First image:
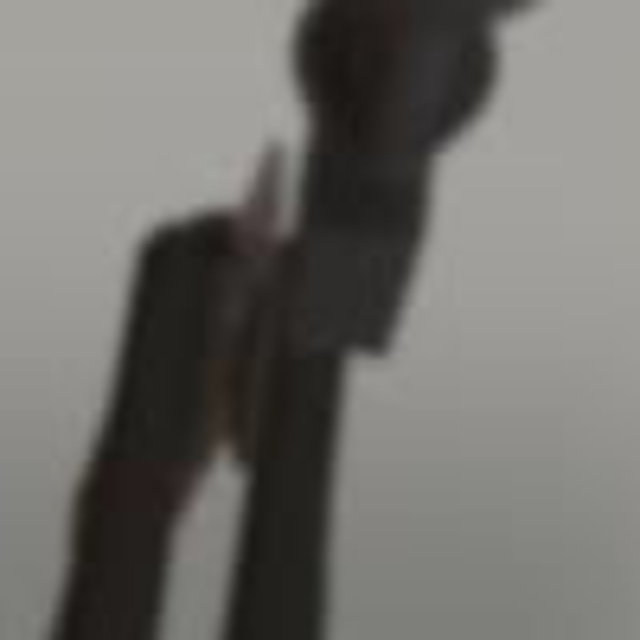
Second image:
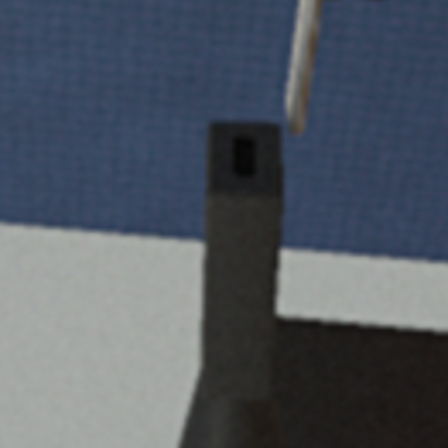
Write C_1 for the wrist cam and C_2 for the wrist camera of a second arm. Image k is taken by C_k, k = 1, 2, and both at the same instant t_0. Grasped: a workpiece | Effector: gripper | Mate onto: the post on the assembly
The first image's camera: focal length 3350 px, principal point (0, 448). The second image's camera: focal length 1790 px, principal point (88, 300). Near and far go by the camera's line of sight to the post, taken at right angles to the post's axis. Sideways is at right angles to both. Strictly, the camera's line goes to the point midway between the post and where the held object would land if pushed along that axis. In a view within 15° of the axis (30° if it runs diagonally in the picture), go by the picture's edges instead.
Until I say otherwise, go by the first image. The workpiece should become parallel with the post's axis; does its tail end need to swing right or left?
Right

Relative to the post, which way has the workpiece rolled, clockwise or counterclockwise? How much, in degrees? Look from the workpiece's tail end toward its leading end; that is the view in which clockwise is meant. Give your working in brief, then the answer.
Across its leading end, its midline runs from (288, 263) to (396, 274)
Matched to the post, that would run from (287, 265) to (396, 271)
So it's rolled about 2° clockwise
Final answer: Clockwise, 2°

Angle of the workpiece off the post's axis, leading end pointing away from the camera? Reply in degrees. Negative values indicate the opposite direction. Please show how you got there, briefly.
Leading end at (342, 268)
30 mm back along its center line: (393, 63)
If it were straight, that would be at (436, 114)
The difference has a component of 25.7 px away from the camera
At about 21.93 px/mm, that's 25.7 / 21.93 = 1.2 mm
Its tail end leans asin(1.2 / 30) = 2° that way, so its leading end points toward the camera
Final answer: -2

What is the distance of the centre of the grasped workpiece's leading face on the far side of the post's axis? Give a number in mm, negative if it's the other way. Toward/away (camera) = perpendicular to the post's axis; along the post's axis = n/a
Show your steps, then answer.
The first image: leading end at (342, 268), post at (276, 184)
The second image: leading end at (244, 156), post at (294, 119)
Let g be the gap along the axis, d the offset away from the first image's camera, and s the offset to the right in the first image
s ≈ 5.1 mm
In the first image it looks -2.5 mm out along the axis: 0.27 g + 0.96 d - 0.05 s = -2.5
In the second image it looks 3.1 mm out along the axis: 0.86 g - 0.44 d + 0.24 s = 3.1
Solving: g = 0.9 mm, d = -2.6 mm
Final answer: -2.6

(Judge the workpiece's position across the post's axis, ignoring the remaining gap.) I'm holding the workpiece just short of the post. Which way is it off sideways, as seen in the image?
Right.

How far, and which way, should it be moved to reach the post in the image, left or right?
5.1 mm left
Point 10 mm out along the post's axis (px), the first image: (300, 134)
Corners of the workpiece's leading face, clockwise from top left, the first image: (296, 177), (404, 188), (389, 361), (279, 350)
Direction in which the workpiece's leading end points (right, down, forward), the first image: [0.02, 0.25, 0.97]
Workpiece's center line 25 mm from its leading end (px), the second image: (233, 399)
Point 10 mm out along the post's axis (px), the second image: (279, 228)
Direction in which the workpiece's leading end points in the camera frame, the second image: [-0.02, -0.76, -0.65]
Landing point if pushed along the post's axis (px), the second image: (245, 145)
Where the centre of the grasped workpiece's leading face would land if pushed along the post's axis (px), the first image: (340, 272)

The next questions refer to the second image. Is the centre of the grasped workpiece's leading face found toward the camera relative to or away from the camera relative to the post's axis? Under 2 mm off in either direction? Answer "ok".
Toward

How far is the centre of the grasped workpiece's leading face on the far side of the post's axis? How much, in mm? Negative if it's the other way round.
-4.7

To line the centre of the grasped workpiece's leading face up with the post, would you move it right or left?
Right

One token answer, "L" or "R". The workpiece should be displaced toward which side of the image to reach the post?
R
